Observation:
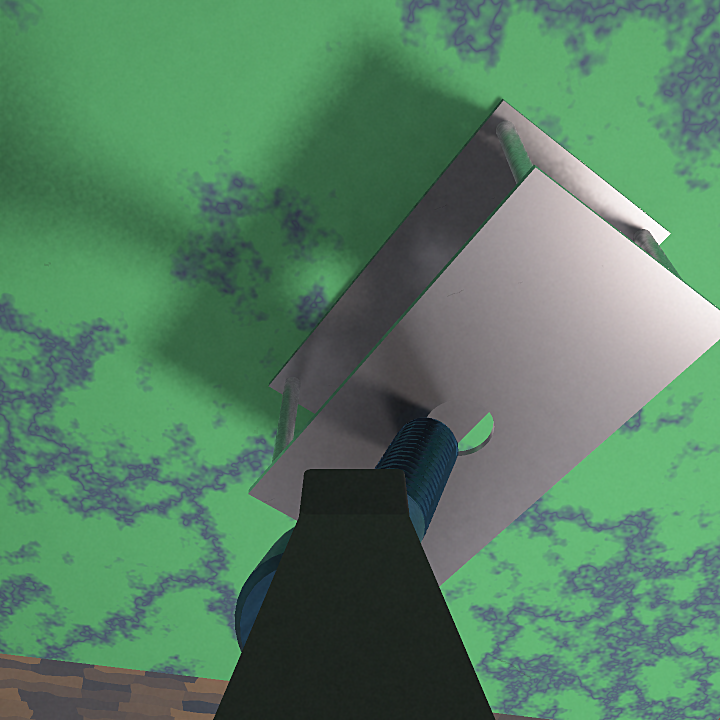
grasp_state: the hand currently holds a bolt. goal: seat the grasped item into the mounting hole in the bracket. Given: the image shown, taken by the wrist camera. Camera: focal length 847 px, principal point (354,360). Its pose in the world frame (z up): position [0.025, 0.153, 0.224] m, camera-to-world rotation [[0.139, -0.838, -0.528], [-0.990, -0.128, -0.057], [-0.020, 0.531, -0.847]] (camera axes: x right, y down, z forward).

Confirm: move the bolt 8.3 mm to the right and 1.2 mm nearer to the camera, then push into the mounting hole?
Not yet. Tilt the bolt's back end 12° to the right and 18° further from the camera, pivoting on its tip. Then make that move, and slide it straight in.
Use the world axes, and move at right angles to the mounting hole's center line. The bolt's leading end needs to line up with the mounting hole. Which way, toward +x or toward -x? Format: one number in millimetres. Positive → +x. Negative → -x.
3.5
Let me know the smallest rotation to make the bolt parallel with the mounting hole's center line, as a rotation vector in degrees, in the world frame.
[17, -14, 0]
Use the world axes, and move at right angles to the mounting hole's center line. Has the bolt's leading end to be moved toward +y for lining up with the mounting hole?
No
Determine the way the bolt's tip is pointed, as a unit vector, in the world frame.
[-0.24, -0.28, -0.93]
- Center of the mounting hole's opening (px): (458,428)
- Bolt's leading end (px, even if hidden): (427,446)
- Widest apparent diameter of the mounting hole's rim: 70 px
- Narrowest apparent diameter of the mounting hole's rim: 56 px
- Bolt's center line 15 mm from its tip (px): (414,469)
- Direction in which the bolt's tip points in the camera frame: [0.27, -0.26, 0.93]
